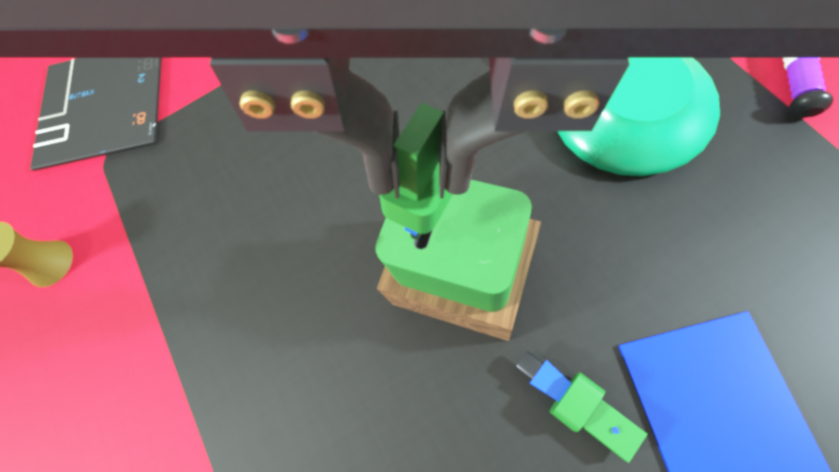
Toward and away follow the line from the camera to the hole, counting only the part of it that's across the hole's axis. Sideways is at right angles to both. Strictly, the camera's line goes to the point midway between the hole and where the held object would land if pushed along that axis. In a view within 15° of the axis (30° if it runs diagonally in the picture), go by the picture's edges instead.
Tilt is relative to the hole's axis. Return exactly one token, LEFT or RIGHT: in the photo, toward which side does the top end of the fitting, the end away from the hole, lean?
RIGHT
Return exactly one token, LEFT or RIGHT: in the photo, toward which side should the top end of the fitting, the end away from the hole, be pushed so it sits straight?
LEFT
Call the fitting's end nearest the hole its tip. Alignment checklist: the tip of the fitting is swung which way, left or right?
left
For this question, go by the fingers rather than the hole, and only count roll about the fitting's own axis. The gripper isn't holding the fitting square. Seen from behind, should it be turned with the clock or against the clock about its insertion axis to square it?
It should be turned against the clock.
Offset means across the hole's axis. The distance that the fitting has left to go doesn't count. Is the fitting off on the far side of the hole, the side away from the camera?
No
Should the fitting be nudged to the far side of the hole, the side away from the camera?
Yes
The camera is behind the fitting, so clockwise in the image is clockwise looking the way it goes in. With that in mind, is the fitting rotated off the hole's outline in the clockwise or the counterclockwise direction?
It's rotated off in the clockwise direction.
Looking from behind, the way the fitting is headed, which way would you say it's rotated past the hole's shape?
Clockwise.
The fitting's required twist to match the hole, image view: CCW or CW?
CCW
